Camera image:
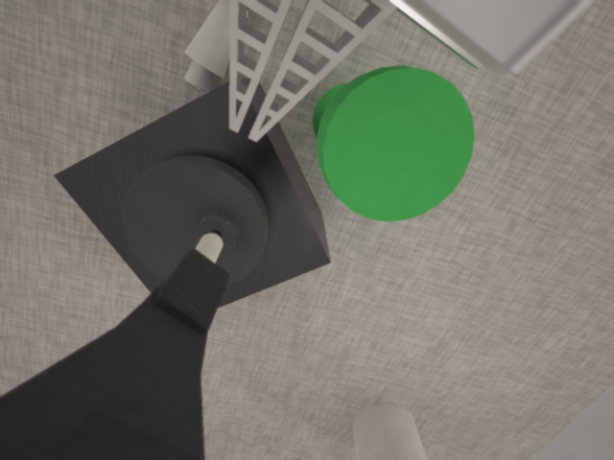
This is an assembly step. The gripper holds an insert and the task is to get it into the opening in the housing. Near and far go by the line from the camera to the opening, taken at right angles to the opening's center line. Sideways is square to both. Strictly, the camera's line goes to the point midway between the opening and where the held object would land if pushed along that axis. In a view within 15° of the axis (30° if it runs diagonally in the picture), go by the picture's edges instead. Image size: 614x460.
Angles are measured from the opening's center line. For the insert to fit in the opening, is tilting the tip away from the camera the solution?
No

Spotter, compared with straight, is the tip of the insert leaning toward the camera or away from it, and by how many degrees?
Away from the camera, 6.4°

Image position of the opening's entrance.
(216, 235)

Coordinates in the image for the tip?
(215, 236)

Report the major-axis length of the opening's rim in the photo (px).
11 px

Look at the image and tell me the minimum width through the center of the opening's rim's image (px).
9 px

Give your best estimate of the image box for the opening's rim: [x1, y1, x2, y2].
[210, 230, 221, 239]

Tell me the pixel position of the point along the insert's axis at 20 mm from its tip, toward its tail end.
(206, 253)

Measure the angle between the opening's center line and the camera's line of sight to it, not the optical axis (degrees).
29.6°

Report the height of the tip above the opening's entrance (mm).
2 mm

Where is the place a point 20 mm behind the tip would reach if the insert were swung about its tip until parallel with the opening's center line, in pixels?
(202, 257)
